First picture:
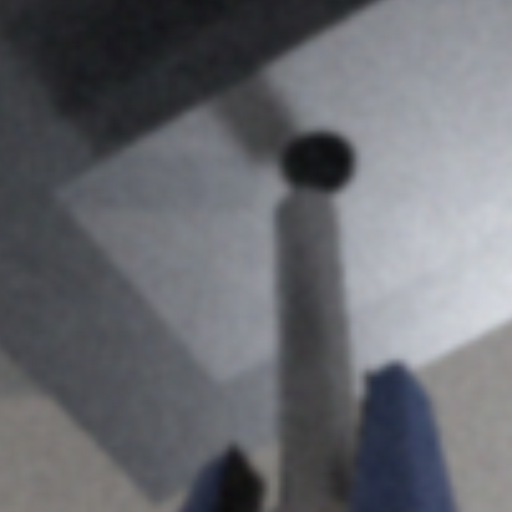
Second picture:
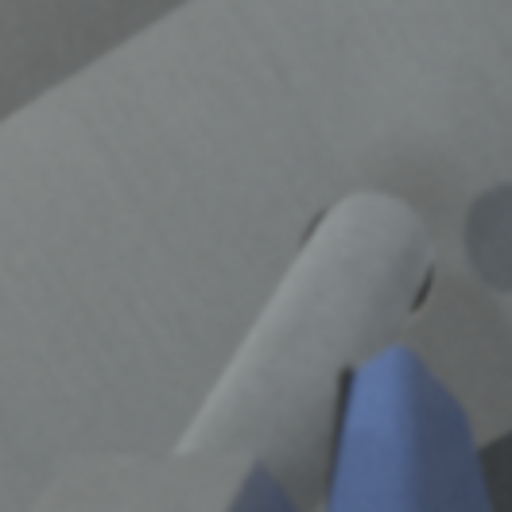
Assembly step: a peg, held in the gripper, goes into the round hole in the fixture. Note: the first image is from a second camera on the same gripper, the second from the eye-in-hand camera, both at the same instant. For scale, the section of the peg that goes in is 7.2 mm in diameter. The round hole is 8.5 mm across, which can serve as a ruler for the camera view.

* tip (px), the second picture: [373, 249]
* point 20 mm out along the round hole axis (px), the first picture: [343, 267]
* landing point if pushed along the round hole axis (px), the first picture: [299, 187]
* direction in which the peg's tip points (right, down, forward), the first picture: [-0.07, -0.54, 0.84]
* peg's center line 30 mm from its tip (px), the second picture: [276, 426]
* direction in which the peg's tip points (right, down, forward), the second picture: [0.16, -0.24, 0.96]
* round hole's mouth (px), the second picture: [366, 266]
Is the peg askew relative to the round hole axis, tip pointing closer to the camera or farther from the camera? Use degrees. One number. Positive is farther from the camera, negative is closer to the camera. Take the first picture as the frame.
1.9
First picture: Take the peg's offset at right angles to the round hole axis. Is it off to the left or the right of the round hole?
left
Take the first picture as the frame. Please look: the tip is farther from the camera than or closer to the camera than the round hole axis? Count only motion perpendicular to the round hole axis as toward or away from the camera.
farther
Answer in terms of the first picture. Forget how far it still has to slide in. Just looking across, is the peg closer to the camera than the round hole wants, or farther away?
farther away
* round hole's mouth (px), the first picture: [318, 165]
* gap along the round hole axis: 6.0 mm
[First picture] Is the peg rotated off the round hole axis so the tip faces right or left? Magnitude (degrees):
right, 4.7°
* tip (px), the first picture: [306, 216]
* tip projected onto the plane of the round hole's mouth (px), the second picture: [396, 223]
